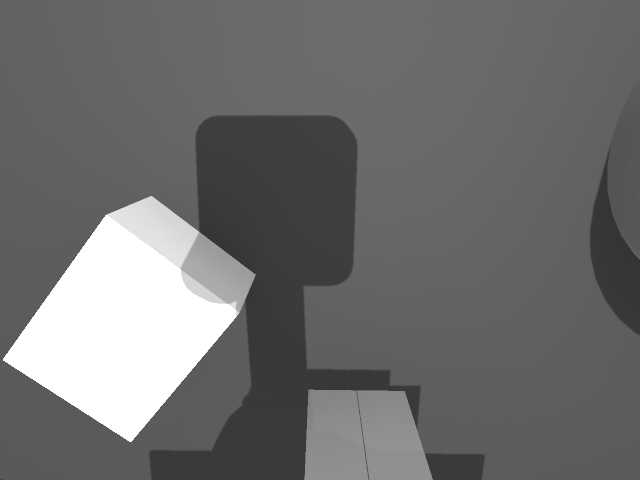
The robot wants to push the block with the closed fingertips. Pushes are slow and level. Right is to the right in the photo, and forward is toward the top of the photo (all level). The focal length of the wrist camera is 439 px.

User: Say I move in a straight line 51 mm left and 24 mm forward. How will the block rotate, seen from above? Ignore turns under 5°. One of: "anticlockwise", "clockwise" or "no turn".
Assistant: no turn
